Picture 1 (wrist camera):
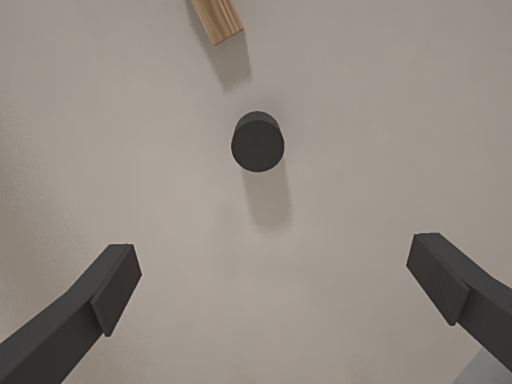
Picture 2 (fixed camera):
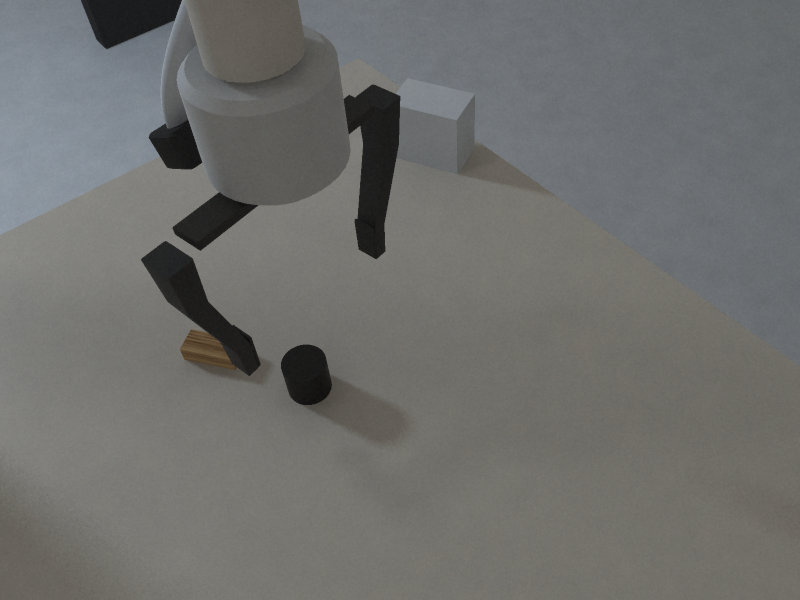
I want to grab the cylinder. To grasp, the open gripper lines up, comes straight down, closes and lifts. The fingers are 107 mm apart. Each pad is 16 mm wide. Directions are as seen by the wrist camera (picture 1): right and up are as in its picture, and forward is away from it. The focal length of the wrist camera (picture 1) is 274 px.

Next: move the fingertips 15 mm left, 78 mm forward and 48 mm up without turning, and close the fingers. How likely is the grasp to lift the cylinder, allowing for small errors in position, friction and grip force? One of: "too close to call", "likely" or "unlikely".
too close to call

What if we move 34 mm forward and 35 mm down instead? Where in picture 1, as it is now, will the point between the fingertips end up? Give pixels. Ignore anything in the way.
[268, 307]

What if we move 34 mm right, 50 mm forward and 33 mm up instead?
[326, 177]

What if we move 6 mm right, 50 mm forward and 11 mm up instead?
[277, 215]

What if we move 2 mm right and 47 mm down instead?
[277, 372]
